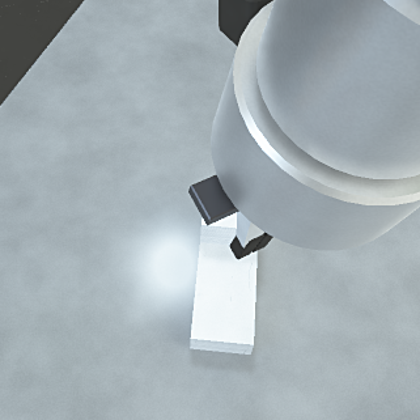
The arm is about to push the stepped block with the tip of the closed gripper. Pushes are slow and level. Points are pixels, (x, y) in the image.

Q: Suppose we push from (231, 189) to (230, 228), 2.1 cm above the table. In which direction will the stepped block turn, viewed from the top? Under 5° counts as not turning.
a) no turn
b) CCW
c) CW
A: a

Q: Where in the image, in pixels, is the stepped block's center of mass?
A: (227, 264)
